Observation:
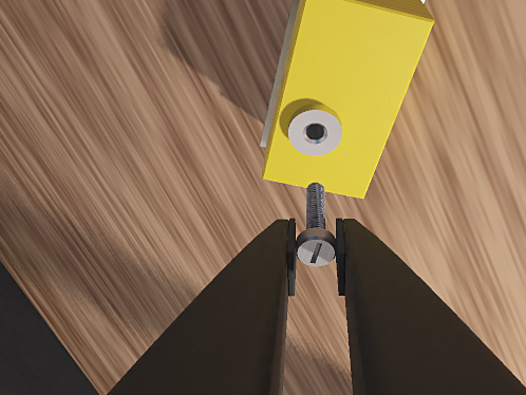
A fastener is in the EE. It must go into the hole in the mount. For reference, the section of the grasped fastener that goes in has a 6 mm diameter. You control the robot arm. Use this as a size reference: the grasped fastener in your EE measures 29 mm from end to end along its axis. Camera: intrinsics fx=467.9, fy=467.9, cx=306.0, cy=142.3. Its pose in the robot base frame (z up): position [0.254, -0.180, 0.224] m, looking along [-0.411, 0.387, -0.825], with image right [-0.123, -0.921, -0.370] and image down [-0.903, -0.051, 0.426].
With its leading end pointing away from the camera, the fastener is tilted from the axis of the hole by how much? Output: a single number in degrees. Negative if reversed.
1
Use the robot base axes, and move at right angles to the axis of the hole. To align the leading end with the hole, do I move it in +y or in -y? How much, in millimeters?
0.1 mm +y
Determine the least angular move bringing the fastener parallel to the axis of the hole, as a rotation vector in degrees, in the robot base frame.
[0, -1, 0]
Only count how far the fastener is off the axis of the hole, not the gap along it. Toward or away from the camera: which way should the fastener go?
Away from the camera
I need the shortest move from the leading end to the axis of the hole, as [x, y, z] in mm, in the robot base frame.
[-1.3, 0.1, -0.2]
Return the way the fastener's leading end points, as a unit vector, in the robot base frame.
[0.12, 0.34, -0.93]
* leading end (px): (315, 188)
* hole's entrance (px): (315, 133)
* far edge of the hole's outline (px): (315, 141)
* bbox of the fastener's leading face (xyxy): [306, 181, 324, 195]
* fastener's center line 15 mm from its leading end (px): (315, 219)
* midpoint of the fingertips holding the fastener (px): (315, 238)
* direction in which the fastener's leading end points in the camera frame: [0.01, -0.53, 0.85]
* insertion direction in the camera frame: [0.01, -0.54, 0.84]
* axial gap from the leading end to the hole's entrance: 36.5 mm
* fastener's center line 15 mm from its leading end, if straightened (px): (315, 220)
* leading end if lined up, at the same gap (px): (315, 192)
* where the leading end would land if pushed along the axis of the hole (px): (314, 130)
